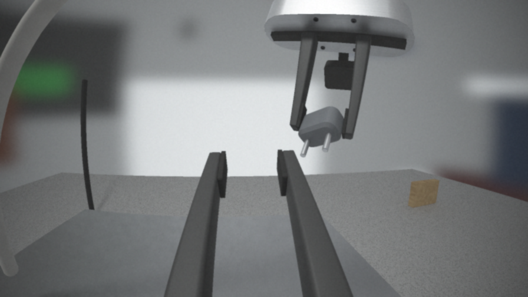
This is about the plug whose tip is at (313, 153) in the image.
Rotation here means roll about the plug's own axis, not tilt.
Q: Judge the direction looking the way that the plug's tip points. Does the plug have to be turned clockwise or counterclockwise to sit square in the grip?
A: counterclockwise
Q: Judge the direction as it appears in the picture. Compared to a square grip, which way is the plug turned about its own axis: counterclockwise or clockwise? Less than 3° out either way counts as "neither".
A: counterclockwise
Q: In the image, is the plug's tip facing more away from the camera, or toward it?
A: toward
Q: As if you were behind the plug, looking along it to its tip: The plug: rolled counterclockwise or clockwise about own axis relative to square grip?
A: clockwise
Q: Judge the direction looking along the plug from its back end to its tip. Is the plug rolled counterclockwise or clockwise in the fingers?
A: clockwise
